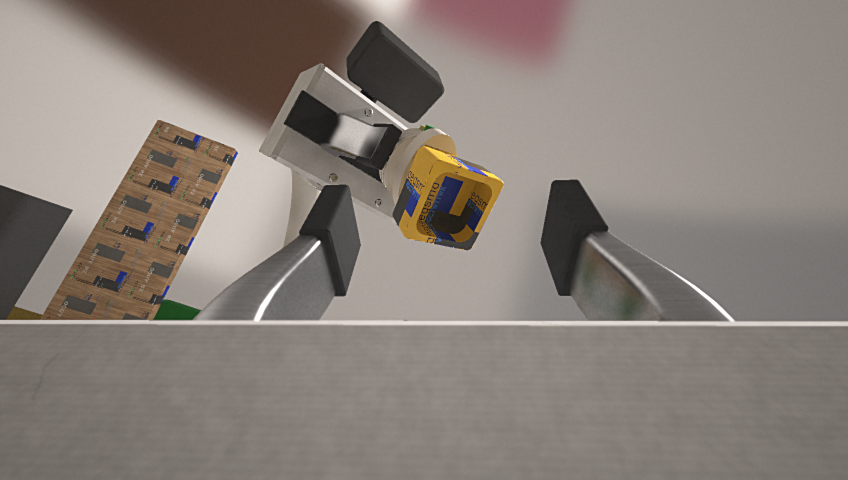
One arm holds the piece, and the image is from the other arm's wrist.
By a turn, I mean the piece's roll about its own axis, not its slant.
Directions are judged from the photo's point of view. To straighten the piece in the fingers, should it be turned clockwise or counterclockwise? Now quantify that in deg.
Clockwise, 15°
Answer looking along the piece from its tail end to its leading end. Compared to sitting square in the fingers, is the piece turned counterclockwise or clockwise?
Clockwise
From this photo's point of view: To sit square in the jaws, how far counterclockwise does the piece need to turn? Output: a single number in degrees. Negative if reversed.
-15
